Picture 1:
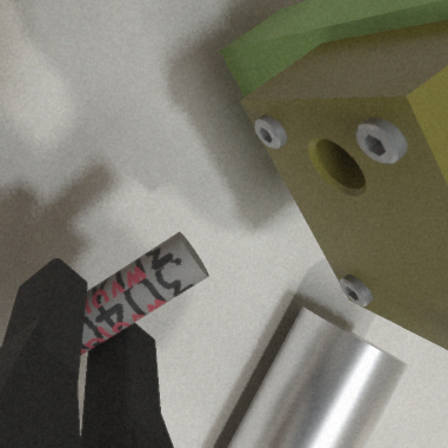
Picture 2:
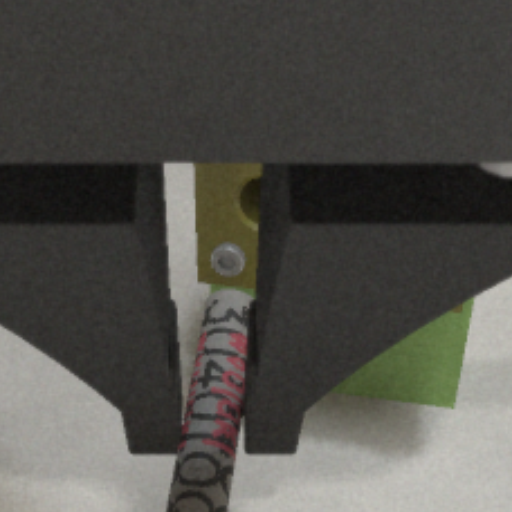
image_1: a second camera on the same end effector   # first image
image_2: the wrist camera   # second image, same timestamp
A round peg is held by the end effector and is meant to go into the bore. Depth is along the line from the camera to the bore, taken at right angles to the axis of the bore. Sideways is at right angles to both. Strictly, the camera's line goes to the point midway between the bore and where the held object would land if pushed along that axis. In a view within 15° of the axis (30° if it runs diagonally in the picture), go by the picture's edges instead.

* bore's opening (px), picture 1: (335, 167)
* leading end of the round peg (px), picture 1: (193, 253)
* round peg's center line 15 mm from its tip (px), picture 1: (109, 306)
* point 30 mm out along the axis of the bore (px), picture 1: (166, 292)
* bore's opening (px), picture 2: (264, 204)
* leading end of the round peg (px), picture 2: (232, 306)
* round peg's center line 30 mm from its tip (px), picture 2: (199, 493)
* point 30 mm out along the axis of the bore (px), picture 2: (219, 308)
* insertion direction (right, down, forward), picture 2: [0.24, -0.62, 0.75]
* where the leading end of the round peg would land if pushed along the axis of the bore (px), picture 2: (264, 228)
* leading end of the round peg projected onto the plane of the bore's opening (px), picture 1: (315, 164)
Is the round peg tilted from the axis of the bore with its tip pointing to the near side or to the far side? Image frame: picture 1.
near side
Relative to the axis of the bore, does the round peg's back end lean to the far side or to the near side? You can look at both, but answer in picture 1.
far side
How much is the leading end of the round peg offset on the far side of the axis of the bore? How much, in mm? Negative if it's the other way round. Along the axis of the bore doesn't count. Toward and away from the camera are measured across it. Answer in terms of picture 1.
3.8
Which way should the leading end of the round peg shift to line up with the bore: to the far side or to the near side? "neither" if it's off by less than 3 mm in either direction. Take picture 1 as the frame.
near side
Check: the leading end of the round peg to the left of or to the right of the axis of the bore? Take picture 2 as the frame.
right
